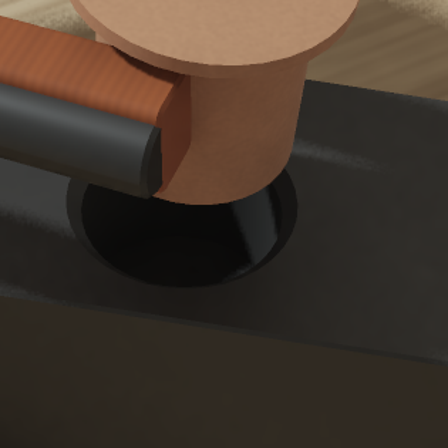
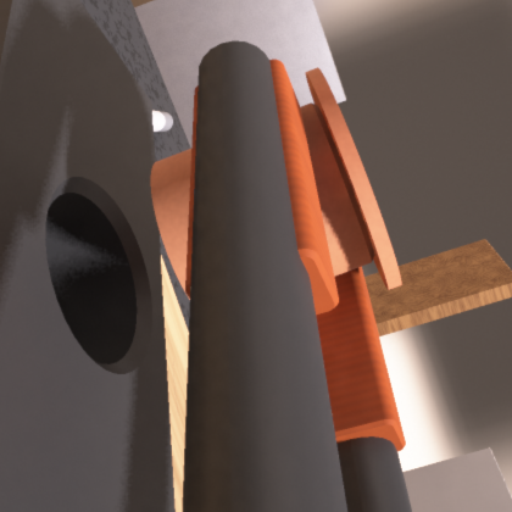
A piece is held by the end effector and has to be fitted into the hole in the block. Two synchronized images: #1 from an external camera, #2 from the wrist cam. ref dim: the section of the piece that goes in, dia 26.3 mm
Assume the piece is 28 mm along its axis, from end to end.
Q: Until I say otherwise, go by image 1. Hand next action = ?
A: Tilt the piece's tail end 3° to the left, pivoting on its leading end. Move the piece 1 mm to the left. Then slide it straight in.
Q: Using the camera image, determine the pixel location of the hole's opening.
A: [182, 201]
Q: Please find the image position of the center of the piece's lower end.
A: [193, 128]
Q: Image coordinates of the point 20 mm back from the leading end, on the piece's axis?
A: [206, 12]
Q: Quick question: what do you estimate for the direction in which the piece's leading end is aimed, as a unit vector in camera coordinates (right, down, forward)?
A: [-0.13, 0.56, 0.82]
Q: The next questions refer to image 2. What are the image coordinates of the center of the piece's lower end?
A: [188, 238]
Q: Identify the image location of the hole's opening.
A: [106, 271]
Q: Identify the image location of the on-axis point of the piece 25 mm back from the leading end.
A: [337, 183]
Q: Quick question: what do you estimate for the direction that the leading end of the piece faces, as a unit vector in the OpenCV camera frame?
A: [-0.93, 0.35, 0.05]
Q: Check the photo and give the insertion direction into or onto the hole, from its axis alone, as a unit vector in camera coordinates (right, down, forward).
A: [-0.94, 0.32, 0.10]
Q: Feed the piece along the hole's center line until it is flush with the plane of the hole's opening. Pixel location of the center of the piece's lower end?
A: [107, 265]
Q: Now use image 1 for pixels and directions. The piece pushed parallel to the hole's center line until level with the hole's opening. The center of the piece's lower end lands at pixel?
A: [190, 203]
